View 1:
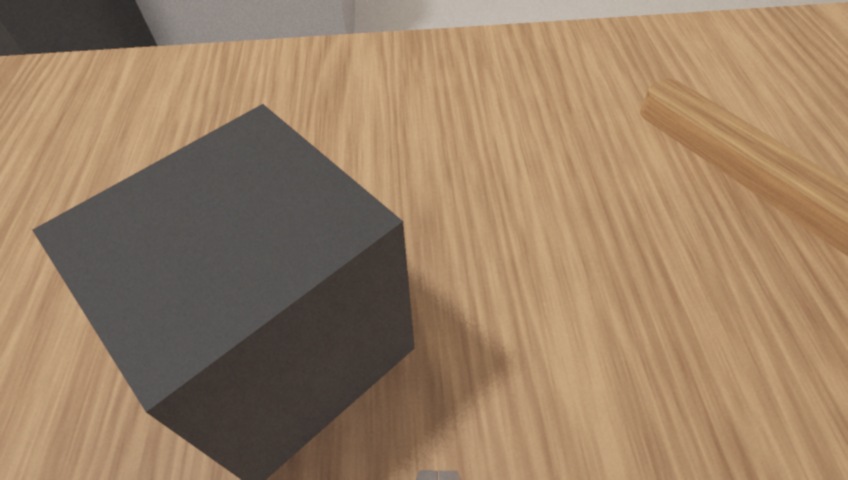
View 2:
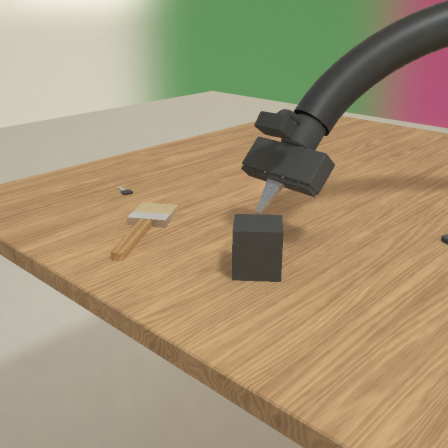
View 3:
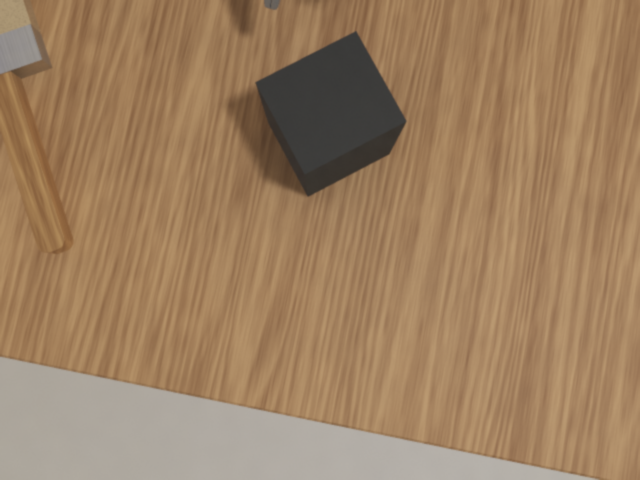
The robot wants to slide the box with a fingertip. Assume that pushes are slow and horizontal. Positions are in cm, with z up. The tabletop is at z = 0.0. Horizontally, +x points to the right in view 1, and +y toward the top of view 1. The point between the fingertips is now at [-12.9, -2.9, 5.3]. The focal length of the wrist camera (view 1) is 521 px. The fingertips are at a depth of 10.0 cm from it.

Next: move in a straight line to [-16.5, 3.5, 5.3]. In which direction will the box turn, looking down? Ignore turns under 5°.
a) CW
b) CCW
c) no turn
b

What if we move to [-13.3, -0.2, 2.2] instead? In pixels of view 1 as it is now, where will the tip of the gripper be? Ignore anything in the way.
[423, 396]

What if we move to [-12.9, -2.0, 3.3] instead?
[437, 454]

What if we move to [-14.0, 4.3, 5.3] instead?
[394, 195]
